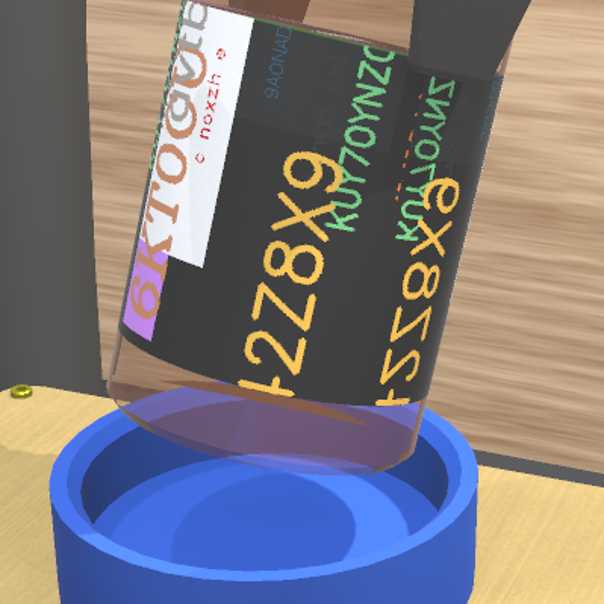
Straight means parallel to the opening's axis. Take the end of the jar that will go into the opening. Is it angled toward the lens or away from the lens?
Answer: Toward the lens
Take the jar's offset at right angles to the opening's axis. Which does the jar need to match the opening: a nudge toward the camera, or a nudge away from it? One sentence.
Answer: It needs a nudge toward the camera.
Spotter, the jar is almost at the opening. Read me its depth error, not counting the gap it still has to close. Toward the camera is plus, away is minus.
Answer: -1 mm
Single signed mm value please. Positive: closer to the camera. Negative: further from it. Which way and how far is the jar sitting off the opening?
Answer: -1
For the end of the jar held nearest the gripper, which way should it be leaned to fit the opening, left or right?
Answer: left
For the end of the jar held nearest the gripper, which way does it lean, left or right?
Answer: right
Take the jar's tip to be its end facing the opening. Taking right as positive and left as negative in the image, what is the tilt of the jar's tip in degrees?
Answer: -13°
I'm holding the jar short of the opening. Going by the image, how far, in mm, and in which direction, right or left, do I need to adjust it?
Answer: 1 mm, right
